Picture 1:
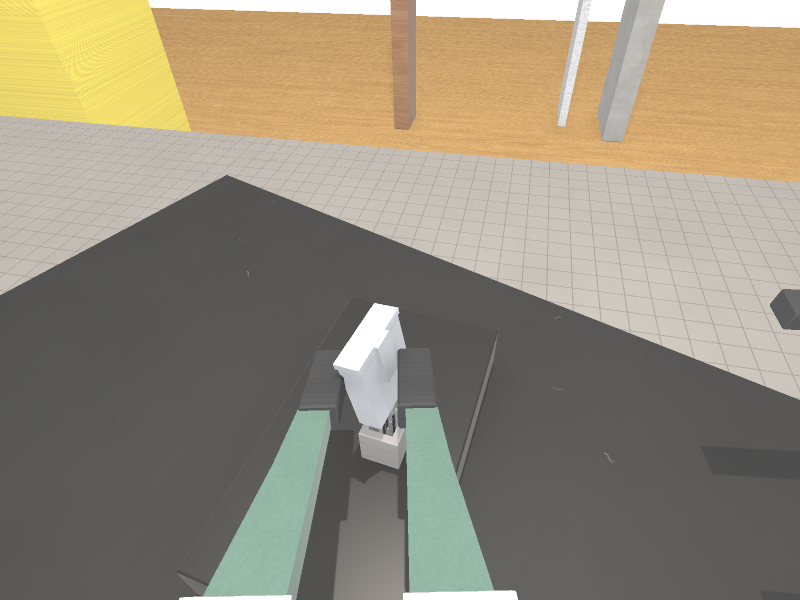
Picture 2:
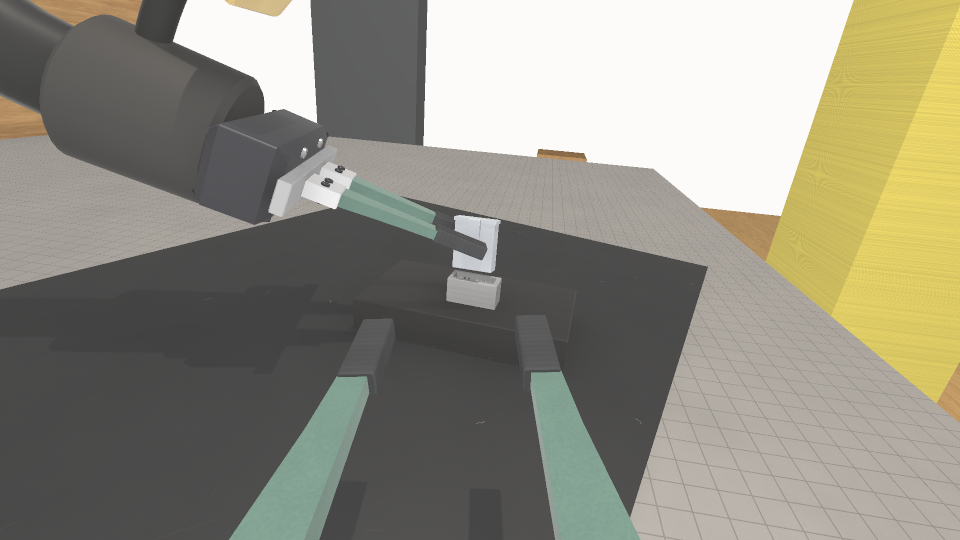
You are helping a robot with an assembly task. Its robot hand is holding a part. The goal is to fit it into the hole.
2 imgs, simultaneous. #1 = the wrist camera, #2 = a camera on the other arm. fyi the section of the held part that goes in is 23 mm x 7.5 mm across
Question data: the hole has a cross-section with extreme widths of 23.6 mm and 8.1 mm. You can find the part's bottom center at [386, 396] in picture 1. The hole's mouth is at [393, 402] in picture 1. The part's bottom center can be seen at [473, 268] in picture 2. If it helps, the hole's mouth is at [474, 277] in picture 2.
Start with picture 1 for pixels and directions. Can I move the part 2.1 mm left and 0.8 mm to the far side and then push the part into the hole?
Not yet. That move goes the wrong way. Swing the part's top 8.6° right, pivoting on its bottom. Twist it 5.1° counterclockwise, as seen from its top. Move the part 2.1 mm right and 0.8 mm to the far side. Then slide it straight in.
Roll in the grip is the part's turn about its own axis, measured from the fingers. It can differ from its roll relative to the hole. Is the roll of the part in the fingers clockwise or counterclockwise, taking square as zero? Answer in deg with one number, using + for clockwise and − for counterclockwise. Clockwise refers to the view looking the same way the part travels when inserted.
25.7
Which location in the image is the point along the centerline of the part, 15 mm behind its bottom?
[377, 366]
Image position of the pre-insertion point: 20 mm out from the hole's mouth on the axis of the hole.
[391, 363]
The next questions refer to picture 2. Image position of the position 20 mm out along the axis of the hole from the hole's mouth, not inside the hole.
[477, 244]
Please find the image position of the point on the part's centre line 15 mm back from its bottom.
[475, 242]
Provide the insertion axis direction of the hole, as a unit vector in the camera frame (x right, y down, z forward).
[-0.08, 0.92, 0.38]
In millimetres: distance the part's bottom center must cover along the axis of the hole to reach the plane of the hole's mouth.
4.5 mm
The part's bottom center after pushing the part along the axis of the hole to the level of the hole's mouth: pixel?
[473, 276]
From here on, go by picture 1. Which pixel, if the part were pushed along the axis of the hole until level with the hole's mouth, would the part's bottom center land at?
[387, 405]
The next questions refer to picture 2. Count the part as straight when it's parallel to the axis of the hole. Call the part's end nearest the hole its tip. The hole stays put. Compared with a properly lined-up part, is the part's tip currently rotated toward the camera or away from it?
The tip is rotated 8.7° toward the camera.
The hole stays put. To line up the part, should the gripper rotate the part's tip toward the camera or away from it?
Rotate the tip 8.7° away from the camera.
